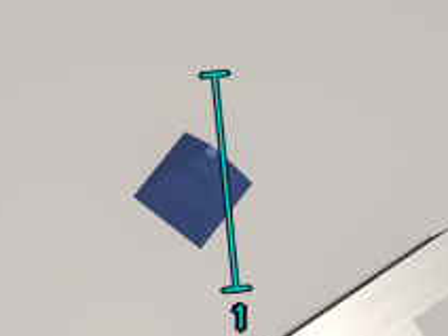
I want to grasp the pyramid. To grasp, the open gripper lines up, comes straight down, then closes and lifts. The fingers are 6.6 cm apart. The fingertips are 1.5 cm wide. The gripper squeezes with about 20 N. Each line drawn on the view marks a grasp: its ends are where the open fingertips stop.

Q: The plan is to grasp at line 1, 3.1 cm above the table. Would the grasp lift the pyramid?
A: No
